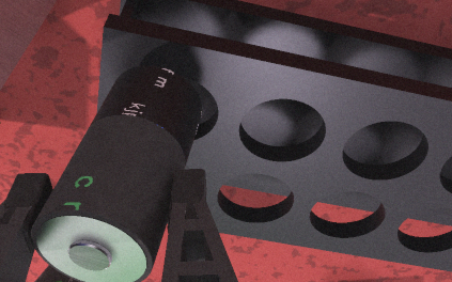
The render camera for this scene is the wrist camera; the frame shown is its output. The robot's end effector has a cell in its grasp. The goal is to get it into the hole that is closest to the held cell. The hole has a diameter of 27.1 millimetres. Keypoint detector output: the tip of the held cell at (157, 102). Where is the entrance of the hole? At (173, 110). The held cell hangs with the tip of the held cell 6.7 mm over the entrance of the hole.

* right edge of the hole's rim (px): (217, 120)
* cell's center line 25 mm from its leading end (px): (129, 166)
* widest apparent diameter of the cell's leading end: 93 px
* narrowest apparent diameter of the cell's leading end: 68 px
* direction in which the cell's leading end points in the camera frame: [0.14, -0.60, 0.79]
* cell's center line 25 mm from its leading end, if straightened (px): (140, 169)
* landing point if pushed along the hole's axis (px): (161, 87)
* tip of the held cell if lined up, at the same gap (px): (170, 126)
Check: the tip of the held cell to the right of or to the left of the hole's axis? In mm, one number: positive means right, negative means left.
-5.2
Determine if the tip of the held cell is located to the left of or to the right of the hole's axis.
left
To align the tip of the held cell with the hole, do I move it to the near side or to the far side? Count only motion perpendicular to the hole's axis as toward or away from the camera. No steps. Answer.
far side
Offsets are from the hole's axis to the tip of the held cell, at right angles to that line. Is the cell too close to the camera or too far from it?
Too close
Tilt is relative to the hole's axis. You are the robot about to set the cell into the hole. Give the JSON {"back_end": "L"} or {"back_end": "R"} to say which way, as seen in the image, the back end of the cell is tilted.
{"back_end": "L"}
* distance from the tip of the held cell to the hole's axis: 9.4 mm
